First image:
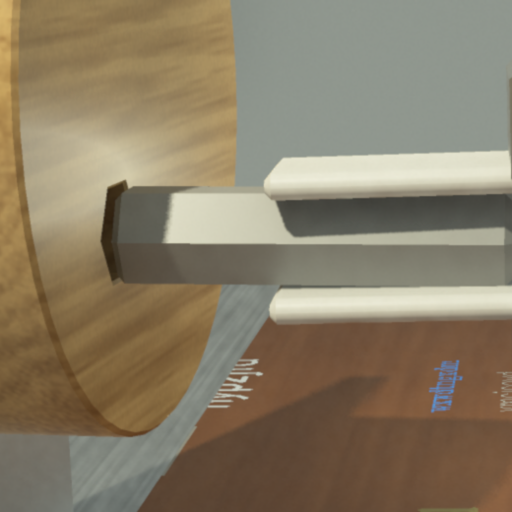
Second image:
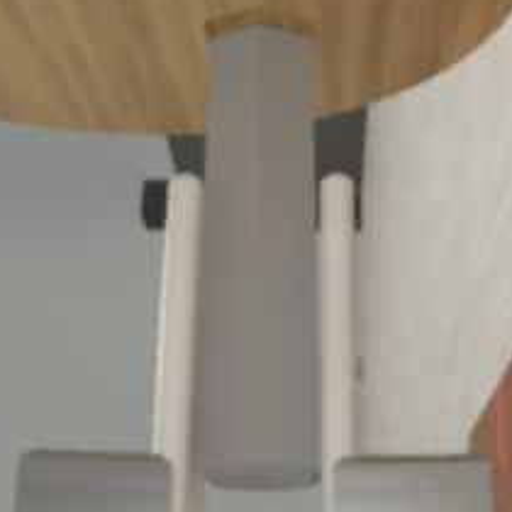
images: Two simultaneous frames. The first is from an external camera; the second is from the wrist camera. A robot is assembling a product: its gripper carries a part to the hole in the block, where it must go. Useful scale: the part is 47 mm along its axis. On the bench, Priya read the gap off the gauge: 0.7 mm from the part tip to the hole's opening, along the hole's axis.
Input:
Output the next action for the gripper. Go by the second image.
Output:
Swing the part's tail end 6° to the far side, pivoting on its tip. Move the part 1.5 mm to the near side. Then guide it straight in.

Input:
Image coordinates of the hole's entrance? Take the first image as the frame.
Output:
(119, 232)

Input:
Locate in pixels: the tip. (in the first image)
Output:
(121, 234)

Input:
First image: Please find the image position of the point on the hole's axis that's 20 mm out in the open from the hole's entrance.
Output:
(277, 231)

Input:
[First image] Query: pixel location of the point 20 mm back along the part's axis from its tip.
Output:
(284, 235)

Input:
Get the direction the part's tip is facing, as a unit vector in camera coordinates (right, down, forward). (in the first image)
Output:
[-0.99, -0.01, 0.17]

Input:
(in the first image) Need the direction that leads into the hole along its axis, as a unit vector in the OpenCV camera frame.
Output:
[-0.96, 0.00, 0.28]

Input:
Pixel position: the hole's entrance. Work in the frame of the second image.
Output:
(260, 36)

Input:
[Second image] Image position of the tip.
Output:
(261, 48)

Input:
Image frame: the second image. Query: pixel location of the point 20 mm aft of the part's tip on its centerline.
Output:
(261, 216)

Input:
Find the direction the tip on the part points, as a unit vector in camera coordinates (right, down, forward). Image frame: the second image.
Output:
[-0.03, -0.89, 0.46]

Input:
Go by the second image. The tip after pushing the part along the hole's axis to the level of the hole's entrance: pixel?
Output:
(261, 42)

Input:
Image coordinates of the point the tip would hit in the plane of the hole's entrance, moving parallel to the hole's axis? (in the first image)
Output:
(115, 234)
